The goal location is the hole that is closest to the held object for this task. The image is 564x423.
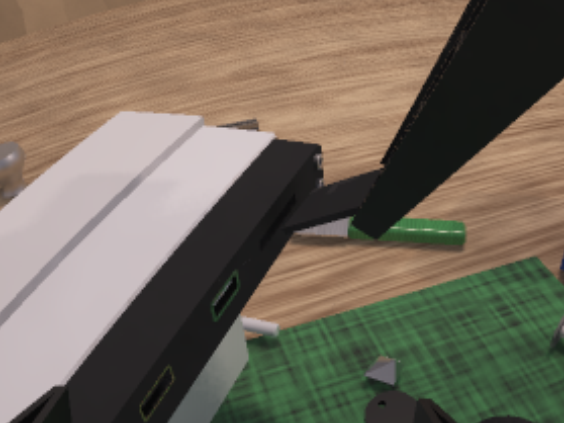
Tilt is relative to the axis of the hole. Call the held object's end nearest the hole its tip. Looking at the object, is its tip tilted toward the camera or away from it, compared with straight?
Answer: away
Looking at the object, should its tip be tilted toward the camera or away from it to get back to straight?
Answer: toward
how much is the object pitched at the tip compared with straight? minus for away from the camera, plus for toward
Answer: -15°
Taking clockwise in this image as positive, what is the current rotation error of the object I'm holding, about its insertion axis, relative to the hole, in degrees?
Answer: +5°
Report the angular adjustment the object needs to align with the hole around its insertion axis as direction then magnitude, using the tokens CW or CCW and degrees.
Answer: CCW 5
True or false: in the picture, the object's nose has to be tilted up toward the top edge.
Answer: True
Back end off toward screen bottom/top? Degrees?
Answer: Toward screen top, 23°
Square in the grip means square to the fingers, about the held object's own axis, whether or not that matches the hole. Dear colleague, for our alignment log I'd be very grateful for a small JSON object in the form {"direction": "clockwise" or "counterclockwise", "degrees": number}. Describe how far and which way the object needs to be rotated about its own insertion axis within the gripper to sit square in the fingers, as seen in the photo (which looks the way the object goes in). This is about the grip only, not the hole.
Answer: {"direction": "counterclockwise", "degrees": 11}
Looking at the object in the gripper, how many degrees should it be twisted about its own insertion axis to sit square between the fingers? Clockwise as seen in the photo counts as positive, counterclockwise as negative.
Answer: -11°
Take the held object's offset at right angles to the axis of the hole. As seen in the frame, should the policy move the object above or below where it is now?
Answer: Below
